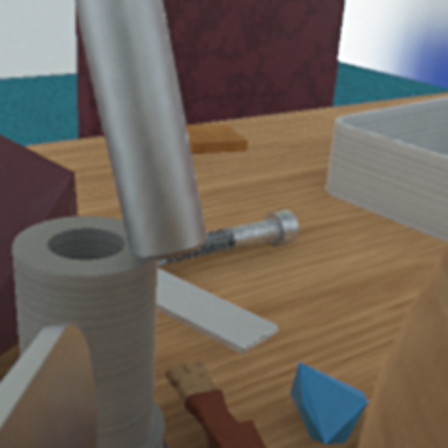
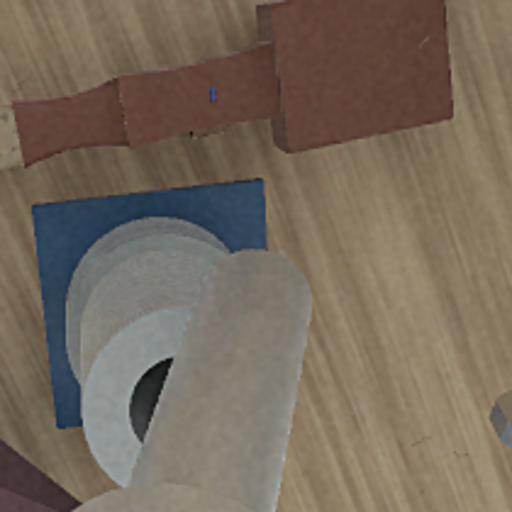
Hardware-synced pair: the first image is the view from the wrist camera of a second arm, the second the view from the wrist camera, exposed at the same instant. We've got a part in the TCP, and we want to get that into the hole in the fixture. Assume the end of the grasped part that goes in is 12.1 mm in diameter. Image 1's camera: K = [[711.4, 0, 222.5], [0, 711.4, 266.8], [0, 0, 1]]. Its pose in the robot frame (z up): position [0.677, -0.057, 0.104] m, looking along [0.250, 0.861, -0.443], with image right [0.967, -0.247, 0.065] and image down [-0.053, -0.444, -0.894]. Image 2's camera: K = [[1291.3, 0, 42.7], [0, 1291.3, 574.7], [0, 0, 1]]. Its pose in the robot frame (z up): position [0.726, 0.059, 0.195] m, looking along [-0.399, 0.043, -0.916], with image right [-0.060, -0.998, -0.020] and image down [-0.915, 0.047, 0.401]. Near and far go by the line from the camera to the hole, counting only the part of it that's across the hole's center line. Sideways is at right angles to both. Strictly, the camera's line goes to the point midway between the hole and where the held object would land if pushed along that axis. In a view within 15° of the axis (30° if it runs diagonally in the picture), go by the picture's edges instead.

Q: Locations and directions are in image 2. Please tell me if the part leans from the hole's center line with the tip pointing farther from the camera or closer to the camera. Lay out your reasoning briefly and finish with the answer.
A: Tip at (255, 300)
30 mm back along its center line: (218, 435)
If it were straight, that would be at (301, 372)
The difference has a component of 29.0 px farther from the camera
At about 10.99 px/mm, that's 29.0 / 10.99 = 2.6 mm
Its tail end leans asin(2.6 / 30) = 5° that way, so its tip points closer to the camera
So: closer
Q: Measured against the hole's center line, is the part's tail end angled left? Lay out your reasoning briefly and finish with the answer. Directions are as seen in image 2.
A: Tip at (255, 300)
30 mm back along its center line: (218, 435)
If it were straight, that would be at (301, 372)
The difference has a component of 100.2 px left
At about 11.78 px/mm, that's 100.2 / 11.78 = 8.5 mm
Its tail end leans asin(8.5 / 30) = 16° that way, so its tip points right
So: yes
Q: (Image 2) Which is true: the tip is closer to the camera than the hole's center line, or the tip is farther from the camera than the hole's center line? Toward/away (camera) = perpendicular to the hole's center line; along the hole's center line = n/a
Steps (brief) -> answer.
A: Image 2: tip at (255, 300), hole at (184, 409)
Image 1: tip at (170, 250), hole at (86, 243)
Let g be the gap along the axis, d the offset away from image 2's camera, and s the offset to the right in image 2
s ≈ 11.6 mm
In image 2 it looks -9.0 mm out along the axis: 0.29 g + 0.95 d - 0.13 s = -9.0
In image 1 it looks -1.3 mm out along the axis: 0.91 g - 0.18 d - 0.38 s = -1.3
Solving: g = 1.7 mm, d = -8.4 mm
So: closer
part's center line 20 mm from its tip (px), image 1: (143, 121)
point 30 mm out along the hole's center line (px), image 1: (82, 51)
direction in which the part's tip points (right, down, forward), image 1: [0.18, 0.95, 0.27]
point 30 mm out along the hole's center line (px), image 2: (211, 503)
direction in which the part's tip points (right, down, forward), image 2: [0.24, -0.57, 0.79]
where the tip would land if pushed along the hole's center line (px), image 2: (253, 297)
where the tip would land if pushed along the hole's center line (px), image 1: (169, 260)
